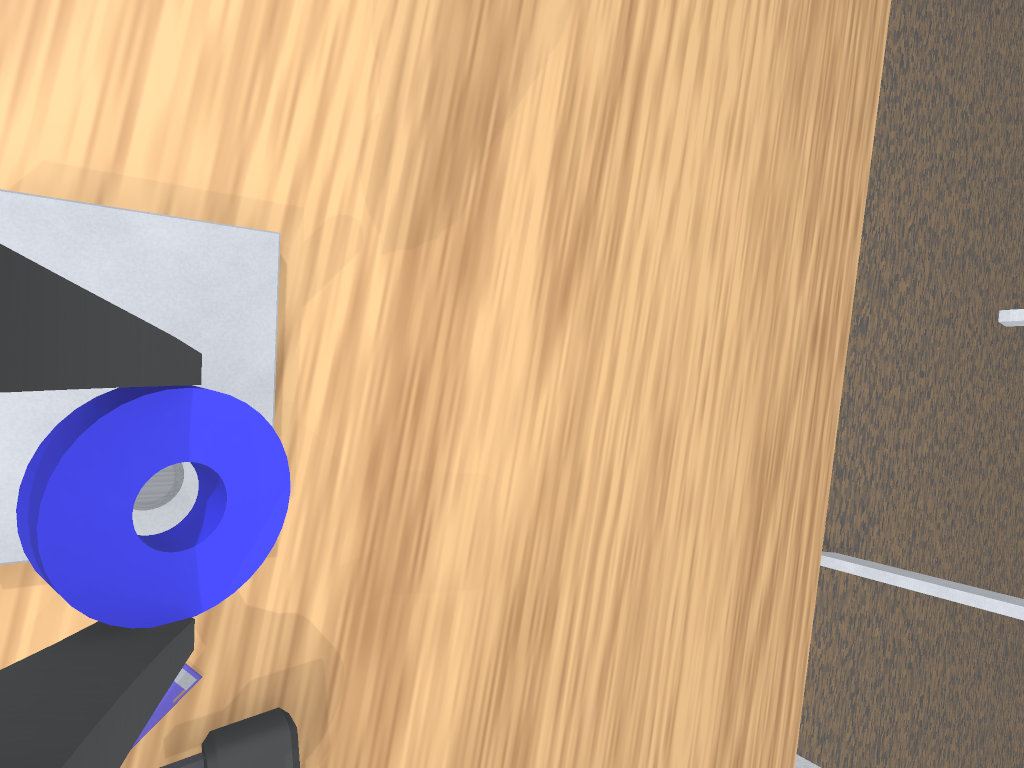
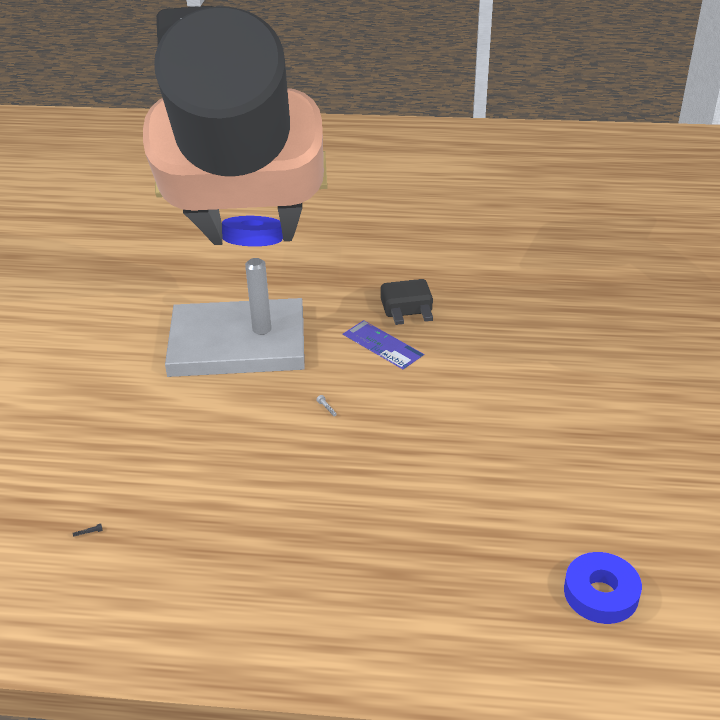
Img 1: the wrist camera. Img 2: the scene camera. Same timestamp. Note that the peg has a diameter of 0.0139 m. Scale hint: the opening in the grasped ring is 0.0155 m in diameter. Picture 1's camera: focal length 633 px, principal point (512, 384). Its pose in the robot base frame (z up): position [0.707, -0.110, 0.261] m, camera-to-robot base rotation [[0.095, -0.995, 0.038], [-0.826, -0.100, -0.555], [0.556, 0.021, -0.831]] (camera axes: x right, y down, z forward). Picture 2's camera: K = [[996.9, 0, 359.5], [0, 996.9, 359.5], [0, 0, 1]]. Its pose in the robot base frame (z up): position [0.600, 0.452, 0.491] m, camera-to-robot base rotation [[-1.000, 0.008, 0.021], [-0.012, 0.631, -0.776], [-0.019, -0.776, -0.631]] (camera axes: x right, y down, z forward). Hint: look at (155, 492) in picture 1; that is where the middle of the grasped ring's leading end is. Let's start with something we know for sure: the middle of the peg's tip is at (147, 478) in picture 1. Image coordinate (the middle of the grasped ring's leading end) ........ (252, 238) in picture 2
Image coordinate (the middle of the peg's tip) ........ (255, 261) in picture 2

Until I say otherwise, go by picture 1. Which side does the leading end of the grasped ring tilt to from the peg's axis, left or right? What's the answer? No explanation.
left
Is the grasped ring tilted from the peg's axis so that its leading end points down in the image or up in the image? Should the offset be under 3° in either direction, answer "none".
up
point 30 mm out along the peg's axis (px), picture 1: (161, 504)
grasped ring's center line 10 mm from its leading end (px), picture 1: (179, 505)
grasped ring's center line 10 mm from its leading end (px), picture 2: (252, 224)
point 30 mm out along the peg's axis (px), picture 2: (251, 224)
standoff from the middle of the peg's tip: 19 mm
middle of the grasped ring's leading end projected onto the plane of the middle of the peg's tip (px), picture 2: (254, 261)
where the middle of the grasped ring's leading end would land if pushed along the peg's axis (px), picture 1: (147, 477)
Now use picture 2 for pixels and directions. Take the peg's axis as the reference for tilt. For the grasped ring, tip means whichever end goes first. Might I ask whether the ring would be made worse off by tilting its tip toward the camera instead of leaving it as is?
Yes
